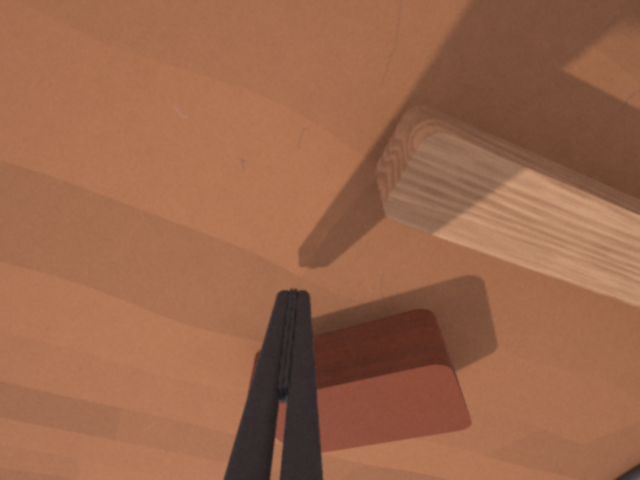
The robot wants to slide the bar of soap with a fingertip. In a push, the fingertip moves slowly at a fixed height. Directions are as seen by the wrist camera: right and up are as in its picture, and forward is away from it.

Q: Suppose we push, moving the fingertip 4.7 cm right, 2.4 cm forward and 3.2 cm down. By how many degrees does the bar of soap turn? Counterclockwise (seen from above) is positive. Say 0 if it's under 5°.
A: -32

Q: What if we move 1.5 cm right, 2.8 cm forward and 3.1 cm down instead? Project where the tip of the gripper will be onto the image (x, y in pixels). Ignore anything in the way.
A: (336, 360)

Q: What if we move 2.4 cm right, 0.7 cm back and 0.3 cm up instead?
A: (372, 290)
